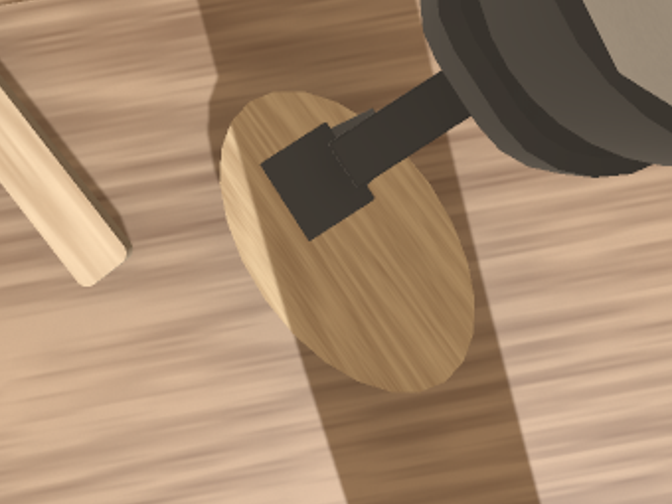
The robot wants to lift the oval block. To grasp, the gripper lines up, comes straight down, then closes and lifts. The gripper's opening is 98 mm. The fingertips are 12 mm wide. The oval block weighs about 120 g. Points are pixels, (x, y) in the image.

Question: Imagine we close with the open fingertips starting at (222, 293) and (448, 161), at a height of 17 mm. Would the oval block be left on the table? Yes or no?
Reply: No
